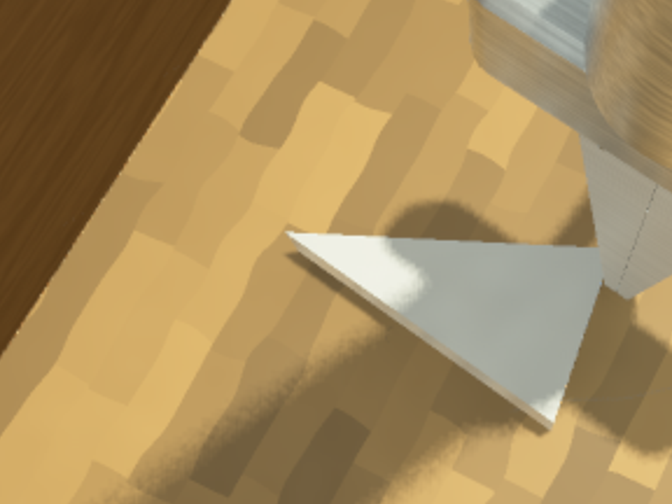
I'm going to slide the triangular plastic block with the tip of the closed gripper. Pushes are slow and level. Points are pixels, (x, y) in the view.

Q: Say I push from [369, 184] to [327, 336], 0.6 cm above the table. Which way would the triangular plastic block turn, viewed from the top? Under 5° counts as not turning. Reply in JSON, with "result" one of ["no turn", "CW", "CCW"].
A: {"result": "CCW"}
